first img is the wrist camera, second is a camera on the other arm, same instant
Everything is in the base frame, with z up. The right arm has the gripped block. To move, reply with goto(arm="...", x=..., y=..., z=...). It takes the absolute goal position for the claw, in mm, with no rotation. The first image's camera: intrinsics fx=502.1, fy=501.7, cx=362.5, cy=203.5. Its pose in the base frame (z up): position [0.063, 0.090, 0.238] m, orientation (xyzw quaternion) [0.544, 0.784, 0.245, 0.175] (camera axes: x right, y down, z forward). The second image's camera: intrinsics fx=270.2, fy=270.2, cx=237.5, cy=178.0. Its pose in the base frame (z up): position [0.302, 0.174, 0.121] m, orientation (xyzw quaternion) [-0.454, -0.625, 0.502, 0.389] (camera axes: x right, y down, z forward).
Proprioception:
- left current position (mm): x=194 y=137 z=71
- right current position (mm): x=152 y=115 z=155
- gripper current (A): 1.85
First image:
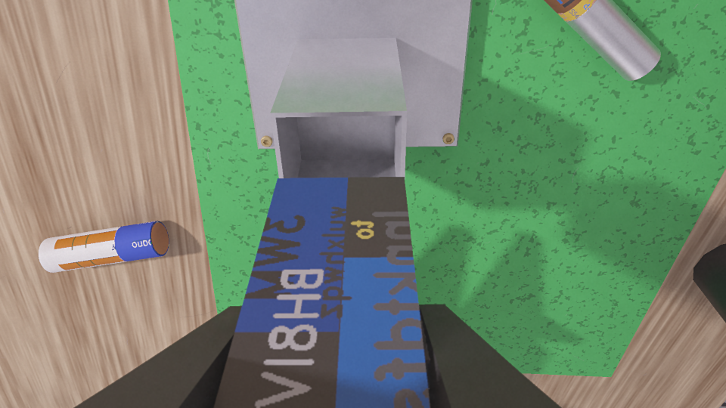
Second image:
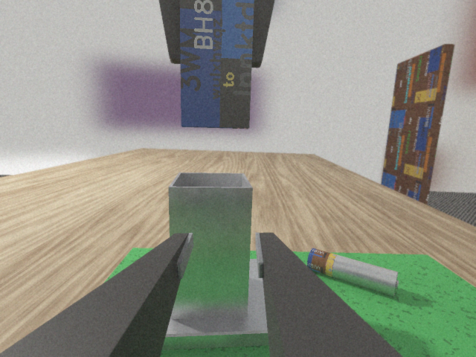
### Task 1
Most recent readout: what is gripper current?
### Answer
1.85 A
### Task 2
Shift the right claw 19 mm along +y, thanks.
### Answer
goto(arm="right", x=152, y=134, z=155)
